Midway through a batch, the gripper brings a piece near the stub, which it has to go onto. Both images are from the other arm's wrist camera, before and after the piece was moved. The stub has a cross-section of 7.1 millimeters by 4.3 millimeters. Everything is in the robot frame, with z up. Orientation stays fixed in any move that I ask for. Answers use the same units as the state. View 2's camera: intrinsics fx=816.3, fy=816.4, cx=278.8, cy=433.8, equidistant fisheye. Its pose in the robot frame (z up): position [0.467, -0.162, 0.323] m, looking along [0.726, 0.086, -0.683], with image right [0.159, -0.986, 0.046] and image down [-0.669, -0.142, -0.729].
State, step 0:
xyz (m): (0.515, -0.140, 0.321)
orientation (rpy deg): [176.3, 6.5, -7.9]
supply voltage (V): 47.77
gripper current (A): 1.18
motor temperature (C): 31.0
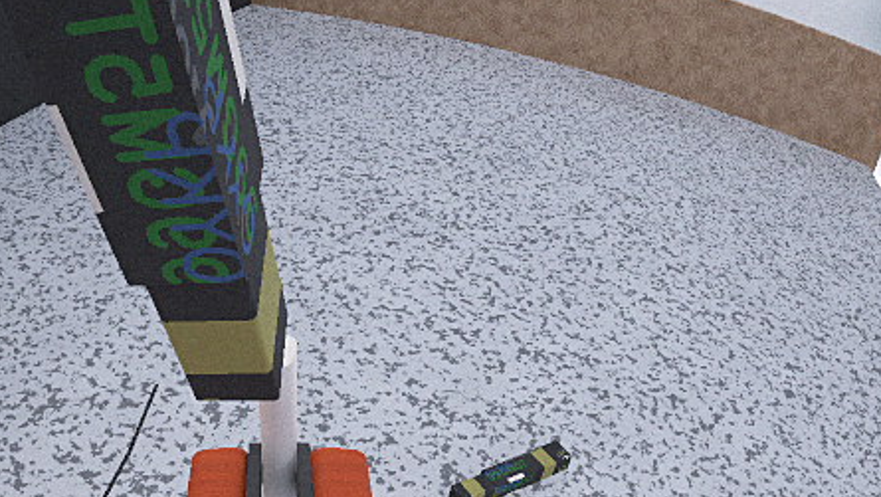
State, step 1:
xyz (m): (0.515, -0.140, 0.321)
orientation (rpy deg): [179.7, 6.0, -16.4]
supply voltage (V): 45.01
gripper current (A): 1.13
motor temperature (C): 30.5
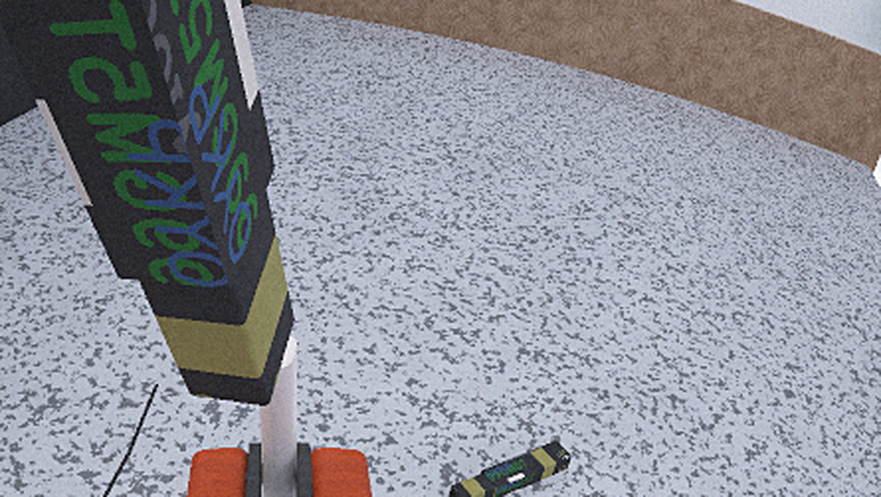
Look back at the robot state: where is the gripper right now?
(0.515, -0.140, 0.321)
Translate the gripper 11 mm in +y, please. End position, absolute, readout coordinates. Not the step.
(0.515, -0.129, 0.321)
